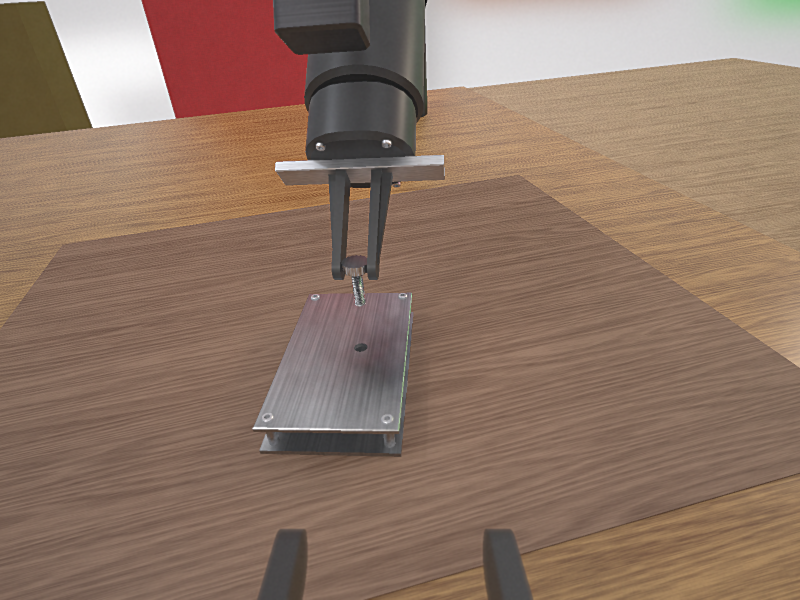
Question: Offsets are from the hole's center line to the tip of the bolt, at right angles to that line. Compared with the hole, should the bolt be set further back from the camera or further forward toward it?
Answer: Further forward
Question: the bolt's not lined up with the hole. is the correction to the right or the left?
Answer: to the left
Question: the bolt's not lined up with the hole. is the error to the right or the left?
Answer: to the right
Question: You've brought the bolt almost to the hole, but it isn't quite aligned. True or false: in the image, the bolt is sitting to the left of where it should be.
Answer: False
